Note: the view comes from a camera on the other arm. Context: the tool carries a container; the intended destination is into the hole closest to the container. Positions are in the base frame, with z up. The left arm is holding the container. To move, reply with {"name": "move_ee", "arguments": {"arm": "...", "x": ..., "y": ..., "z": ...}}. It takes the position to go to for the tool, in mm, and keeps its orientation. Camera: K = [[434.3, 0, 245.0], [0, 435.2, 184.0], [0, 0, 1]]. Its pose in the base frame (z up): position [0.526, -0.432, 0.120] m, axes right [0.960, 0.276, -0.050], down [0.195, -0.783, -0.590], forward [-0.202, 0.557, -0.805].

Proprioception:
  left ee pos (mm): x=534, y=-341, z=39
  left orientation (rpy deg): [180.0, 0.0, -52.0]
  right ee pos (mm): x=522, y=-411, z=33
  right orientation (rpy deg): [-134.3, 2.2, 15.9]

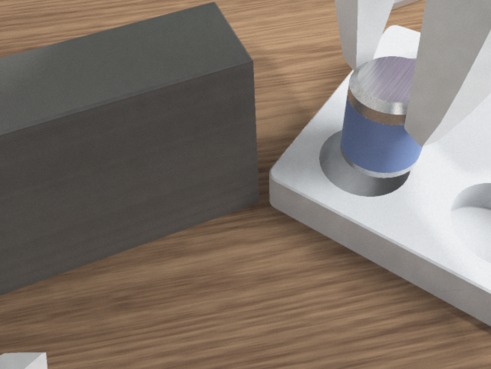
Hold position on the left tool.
{"name": "move_ee", "arguments": {"arm": "left", "x": 534, "y": -341, "z": 39}}
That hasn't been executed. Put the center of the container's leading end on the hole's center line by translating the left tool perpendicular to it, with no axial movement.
{"name": "move_ee", "arguments": {"arm": "left", "x": 530, "y": -343, "z": 39}}
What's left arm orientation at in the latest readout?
[180.0, 0.0, -52.0]
